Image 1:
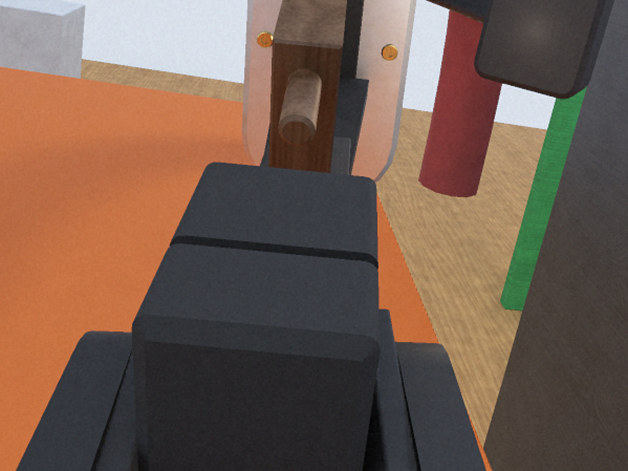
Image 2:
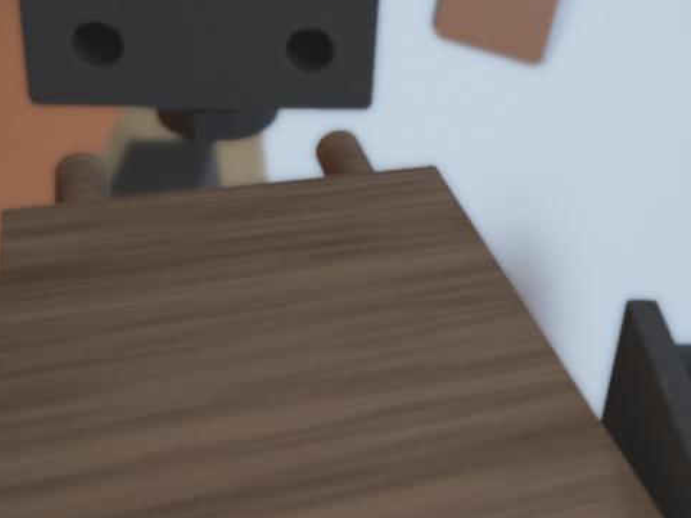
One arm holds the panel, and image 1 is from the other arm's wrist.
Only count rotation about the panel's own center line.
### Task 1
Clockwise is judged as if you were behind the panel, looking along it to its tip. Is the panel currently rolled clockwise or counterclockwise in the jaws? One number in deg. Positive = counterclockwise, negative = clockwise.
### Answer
0
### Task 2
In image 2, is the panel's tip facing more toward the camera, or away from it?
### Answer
away
